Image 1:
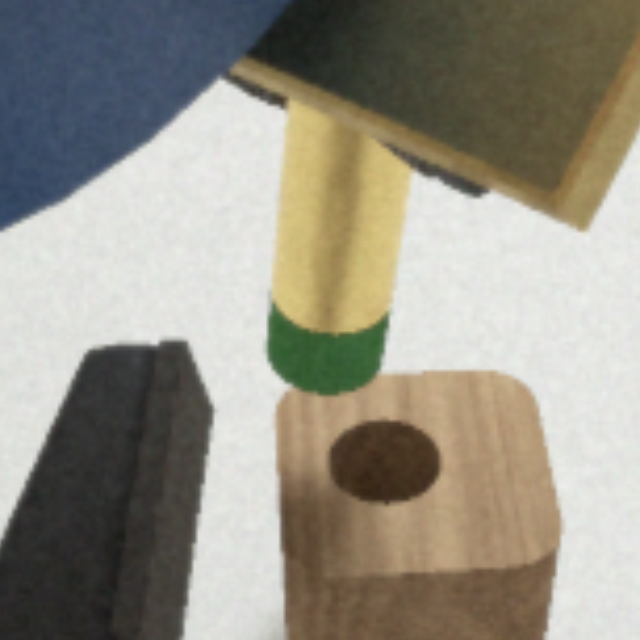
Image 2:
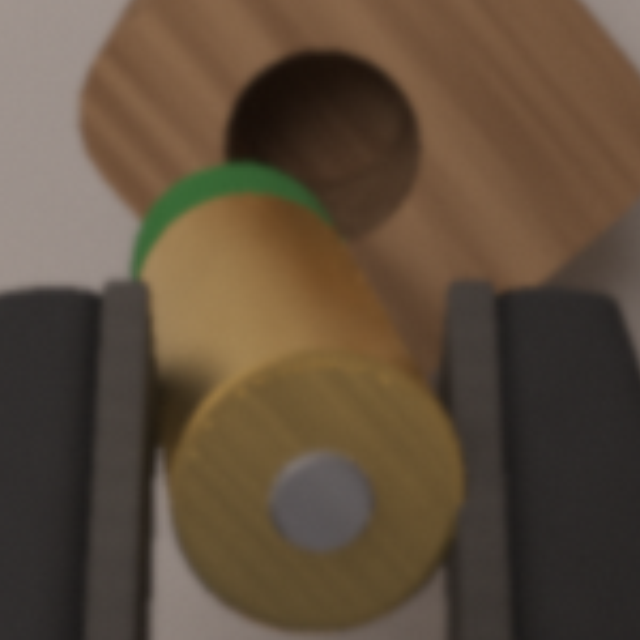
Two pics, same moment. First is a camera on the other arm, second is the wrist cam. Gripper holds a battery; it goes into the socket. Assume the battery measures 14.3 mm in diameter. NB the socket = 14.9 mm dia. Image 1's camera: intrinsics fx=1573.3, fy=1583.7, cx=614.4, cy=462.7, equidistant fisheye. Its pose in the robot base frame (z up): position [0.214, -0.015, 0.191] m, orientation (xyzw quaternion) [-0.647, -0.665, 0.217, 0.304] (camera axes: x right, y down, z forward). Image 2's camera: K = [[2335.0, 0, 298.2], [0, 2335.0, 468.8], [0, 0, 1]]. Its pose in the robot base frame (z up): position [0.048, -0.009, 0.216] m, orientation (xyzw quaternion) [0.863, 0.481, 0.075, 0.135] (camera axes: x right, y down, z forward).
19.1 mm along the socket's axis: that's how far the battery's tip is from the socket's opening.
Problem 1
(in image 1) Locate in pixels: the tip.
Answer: [324, 353]
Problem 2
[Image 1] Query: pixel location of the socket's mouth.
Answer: [384, 461]
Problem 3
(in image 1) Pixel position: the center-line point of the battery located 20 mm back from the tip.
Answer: [339, 229]
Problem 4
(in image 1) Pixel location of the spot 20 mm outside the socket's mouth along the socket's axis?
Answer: [387, 346]
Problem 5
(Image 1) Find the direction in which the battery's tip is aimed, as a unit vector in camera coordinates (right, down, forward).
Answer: [-0.21, 0.63, 0.74]
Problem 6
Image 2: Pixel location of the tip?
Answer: [236, 267]
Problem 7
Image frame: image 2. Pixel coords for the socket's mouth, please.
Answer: [322, 148]
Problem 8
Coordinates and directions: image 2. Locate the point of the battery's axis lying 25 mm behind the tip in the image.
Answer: [270, 362]
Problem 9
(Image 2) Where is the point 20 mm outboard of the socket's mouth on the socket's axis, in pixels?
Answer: [325, 200]
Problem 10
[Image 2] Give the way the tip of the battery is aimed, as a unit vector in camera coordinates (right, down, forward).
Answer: [-0.10, -0.30, 0.95]
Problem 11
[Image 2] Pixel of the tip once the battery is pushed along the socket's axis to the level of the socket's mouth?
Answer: [242, 211]
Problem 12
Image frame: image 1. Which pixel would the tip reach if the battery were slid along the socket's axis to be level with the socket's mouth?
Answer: [325, 461]
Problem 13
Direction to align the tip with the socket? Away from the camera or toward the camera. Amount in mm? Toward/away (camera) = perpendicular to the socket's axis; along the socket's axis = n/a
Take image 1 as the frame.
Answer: 0.2 mm away
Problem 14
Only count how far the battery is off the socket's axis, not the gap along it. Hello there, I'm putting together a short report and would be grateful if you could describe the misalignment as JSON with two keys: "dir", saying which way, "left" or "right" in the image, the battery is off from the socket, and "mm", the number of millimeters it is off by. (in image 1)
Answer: {"dir": "left", "mm": 7.6}
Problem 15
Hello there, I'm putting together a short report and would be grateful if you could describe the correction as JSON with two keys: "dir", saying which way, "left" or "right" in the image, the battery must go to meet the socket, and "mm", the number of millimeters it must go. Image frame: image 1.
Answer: {"dir": "right", "mm": 7.6}
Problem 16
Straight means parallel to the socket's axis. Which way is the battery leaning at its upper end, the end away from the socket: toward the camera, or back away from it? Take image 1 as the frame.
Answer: Toward the camera
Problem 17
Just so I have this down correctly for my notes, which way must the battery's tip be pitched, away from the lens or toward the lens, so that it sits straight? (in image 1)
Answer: Toward
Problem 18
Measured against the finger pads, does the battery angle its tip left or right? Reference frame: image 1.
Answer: left
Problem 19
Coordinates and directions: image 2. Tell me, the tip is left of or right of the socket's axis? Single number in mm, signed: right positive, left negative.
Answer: -6.0
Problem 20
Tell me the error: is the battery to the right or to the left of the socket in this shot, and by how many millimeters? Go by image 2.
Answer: To the left, 6.0 millimeters
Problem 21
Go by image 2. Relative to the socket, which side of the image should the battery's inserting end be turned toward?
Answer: Right
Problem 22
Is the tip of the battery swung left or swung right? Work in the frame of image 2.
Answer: It's swung left.
